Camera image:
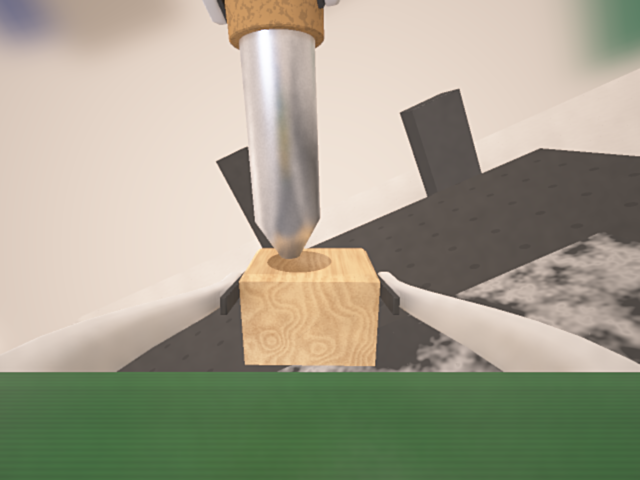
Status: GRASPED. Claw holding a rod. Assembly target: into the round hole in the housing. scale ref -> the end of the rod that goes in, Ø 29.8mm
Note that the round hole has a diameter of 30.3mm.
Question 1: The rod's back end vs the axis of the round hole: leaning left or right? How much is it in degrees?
left, 2 degrees

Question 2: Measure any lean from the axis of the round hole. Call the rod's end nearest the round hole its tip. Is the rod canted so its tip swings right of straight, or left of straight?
Right
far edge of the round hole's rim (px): [298, 251]
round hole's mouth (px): [299, 260]
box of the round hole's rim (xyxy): [267, 251, 331, 272]
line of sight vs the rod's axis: 72 degrees
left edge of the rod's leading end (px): [280, 256]

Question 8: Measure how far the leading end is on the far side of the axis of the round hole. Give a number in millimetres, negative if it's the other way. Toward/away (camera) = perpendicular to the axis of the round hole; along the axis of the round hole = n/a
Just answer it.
+1.8
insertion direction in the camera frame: [0.00, 0.96, 0.28]
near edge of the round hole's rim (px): [300, 272]
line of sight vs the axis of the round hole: 70 degrees

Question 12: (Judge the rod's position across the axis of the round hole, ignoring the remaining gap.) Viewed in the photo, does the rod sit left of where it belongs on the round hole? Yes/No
Yes

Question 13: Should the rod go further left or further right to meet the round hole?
right
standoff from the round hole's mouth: 2.0 mm
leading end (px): [290, 255]
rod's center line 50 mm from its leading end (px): [283, 145]
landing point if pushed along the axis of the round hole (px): [290, 259]
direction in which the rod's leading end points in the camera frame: [0.04, 0.96, 0.28]
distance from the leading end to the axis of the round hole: 4.6 mm
